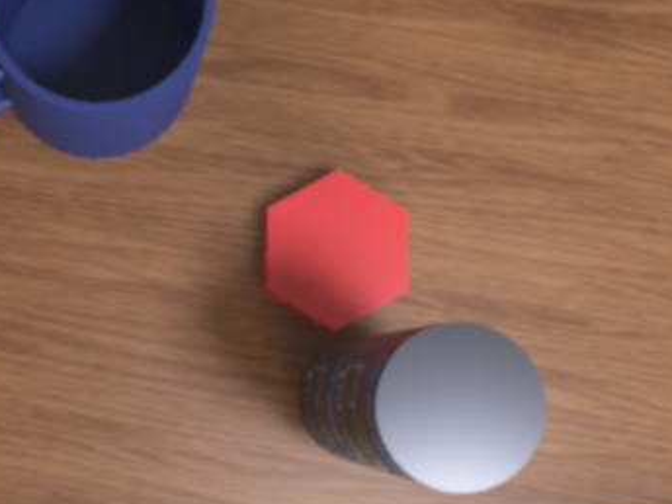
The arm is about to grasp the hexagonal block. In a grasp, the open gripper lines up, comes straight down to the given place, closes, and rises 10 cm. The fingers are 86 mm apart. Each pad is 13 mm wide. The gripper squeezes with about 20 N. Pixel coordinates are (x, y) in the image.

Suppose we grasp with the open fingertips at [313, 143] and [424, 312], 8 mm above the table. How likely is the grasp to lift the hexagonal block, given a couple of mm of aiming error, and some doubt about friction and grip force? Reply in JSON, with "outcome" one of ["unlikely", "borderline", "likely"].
{"outcome": "likely"}
